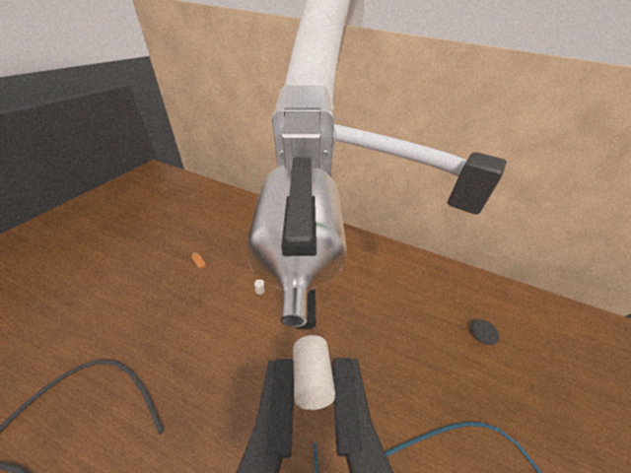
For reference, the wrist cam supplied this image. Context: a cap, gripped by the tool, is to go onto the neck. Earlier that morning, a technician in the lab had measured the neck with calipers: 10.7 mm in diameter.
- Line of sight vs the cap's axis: 53°
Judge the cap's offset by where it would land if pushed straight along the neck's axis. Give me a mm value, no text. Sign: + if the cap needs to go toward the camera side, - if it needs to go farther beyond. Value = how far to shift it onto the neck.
19
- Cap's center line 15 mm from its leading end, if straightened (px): (310, 384)
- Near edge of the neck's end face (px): (293, 314)
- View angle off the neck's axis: 63°
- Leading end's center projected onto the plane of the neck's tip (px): (310, 341)
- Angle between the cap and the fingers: 16°
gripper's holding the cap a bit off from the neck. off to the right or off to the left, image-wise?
to the right
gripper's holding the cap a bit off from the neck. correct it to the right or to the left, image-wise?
to the left
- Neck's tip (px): (293, 321)
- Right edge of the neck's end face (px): (306, 321)
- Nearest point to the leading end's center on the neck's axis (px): (293, 326)
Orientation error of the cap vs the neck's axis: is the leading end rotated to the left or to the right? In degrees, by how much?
4° left
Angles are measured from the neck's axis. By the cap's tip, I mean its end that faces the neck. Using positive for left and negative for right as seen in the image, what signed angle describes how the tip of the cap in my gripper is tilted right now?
4°
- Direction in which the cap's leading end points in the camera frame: [-0.10, -0.48, 0.87]
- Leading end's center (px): (310, 346)
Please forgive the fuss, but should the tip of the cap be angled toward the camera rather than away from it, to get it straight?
Yes
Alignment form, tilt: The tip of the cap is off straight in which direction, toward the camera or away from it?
The tip is off straight by 16° away from the camera.
